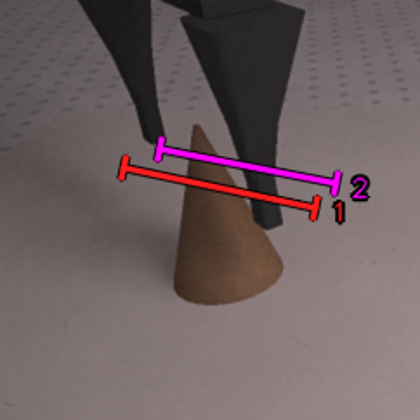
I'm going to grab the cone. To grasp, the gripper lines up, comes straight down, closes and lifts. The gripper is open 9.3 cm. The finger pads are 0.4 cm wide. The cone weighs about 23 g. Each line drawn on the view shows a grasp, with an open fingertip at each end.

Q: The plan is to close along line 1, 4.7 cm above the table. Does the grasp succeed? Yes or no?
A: No
